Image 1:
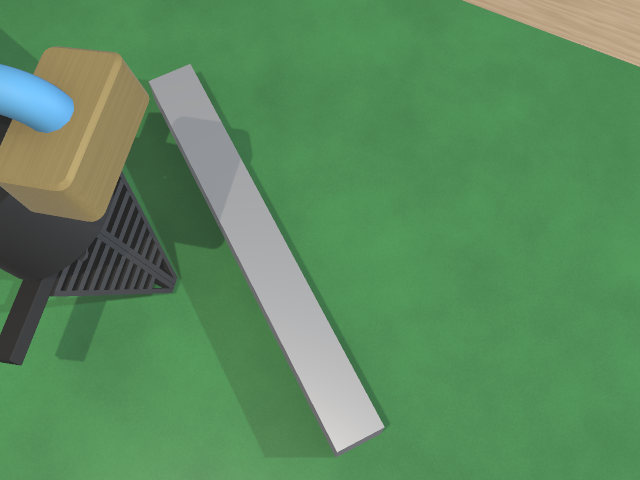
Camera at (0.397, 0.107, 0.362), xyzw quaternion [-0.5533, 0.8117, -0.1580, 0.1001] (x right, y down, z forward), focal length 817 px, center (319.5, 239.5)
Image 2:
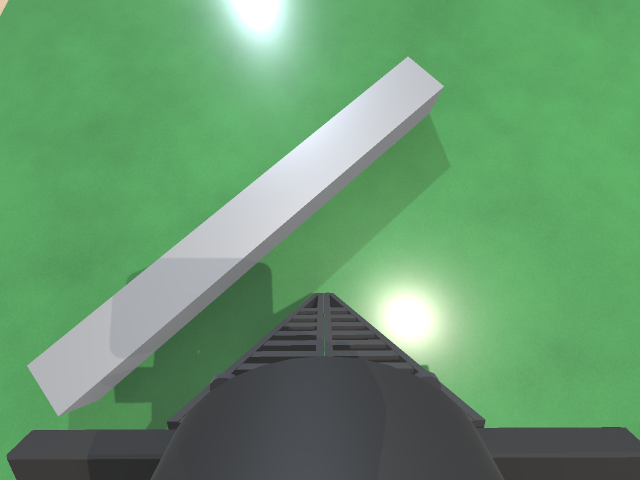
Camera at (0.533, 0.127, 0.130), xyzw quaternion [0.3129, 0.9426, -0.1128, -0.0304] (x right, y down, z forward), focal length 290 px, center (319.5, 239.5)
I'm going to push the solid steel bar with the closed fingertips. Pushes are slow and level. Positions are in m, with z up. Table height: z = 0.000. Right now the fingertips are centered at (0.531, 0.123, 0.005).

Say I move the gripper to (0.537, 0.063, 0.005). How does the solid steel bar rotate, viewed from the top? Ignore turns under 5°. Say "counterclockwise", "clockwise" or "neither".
clockwise

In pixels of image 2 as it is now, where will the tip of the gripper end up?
(235, 199)

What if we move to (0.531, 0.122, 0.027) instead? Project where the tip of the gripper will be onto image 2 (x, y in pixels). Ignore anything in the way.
(322, 293)
